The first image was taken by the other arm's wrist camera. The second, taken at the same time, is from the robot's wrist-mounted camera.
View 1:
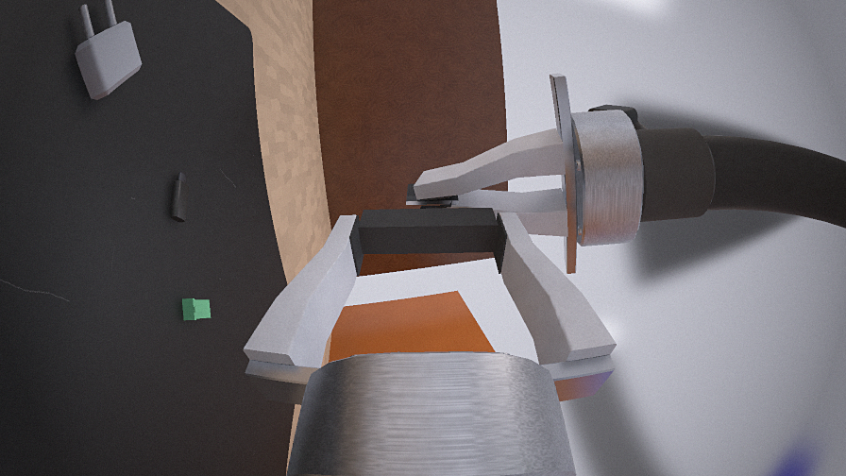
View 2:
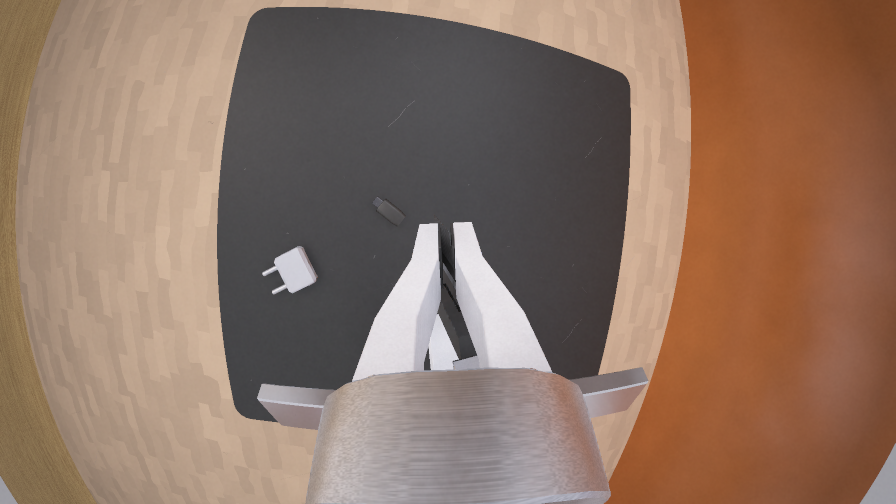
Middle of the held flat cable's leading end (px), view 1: (432, 204)
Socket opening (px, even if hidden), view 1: (427, 218)
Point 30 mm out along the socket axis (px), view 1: (427, 190)
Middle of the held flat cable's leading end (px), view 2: (448, 276)
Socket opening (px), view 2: (451, 295)
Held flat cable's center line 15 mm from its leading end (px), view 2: (444, 245)
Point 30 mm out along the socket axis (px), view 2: (443, 237)
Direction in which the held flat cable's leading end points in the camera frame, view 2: [0.12, 0.93, 0.36]
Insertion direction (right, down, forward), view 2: [0.12, 0.93, 0.36]
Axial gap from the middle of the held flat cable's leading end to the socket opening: 12.0 mm
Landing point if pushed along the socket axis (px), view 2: (451, 298)
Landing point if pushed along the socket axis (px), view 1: (433, 216)
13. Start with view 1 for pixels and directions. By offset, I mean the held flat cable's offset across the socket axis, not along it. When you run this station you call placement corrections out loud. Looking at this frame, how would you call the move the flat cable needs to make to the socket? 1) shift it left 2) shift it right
1
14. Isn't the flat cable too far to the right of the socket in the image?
Yes
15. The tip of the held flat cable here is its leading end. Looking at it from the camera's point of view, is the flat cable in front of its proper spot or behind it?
front
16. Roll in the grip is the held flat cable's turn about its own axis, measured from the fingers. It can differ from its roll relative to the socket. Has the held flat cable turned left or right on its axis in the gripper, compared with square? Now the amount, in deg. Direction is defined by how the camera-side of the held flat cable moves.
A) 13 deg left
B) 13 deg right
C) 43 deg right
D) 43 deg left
B
